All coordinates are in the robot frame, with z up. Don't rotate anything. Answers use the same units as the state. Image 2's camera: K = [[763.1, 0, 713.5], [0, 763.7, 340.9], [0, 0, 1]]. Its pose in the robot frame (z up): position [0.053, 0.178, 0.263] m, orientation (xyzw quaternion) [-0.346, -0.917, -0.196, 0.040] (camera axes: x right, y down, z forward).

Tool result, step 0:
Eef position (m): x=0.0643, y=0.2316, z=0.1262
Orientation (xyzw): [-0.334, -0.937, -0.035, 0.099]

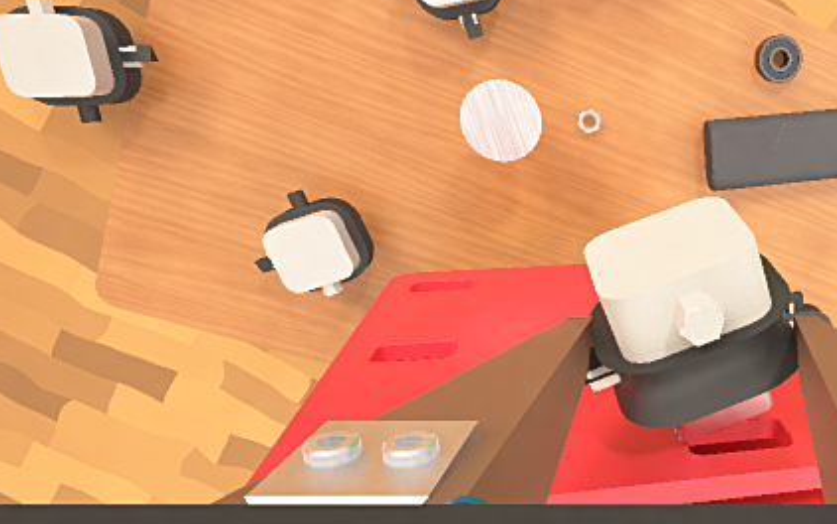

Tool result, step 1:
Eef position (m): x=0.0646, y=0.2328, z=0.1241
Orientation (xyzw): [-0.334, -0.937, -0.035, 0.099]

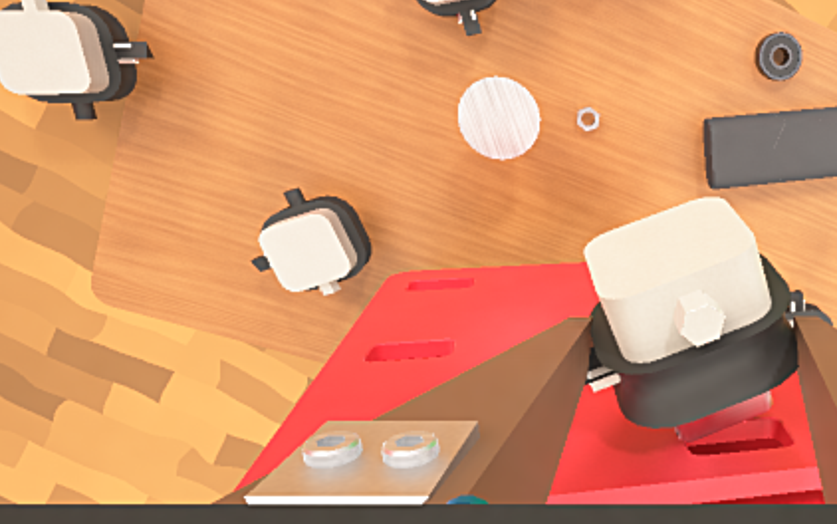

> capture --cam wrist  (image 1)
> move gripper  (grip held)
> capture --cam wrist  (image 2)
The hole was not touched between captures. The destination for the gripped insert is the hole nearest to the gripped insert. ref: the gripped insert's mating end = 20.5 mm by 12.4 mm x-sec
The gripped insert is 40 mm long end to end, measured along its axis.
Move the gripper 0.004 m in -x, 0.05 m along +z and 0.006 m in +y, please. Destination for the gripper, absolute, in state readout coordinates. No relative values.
x=0.0606, y=0.2388, z=0.1741
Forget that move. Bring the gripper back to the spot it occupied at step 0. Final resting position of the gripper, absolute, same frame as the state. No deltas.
x=0.0643, y=0.2316, z=0.1262
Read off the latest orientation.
[-0.334, -0.937, -0.035, 0.099]
